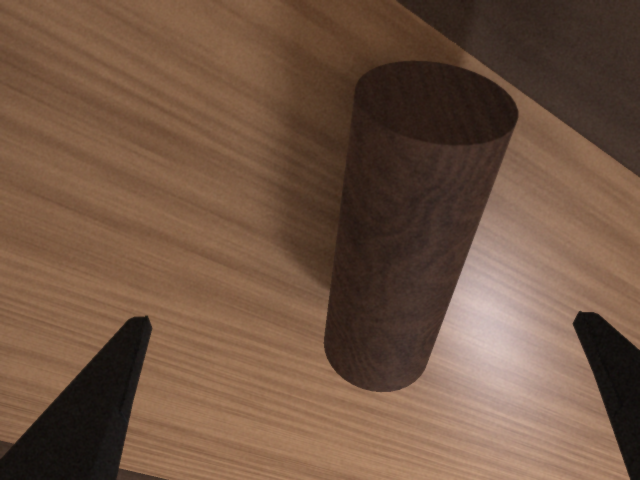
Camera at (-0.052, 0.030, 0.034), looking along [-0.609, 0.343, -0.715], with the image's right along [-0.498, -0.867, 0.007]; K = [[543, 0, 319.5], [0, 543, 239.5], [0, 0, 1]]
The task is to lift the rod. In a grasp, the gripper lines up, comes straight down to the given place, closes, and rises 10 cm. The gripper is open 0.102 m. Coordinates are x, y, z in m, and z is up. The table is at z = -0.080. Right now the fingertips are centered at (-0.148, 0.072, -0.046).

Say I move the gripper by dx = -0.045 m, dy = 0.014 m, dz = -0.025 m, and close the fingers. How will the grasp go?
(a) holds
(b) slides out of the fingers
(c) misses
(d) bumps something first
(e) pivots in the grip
c

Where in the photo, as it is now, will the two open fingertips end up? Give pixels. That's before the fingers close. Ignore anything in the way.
(227, 345) and (533, 341)

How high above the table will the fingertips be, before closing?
0.008 m
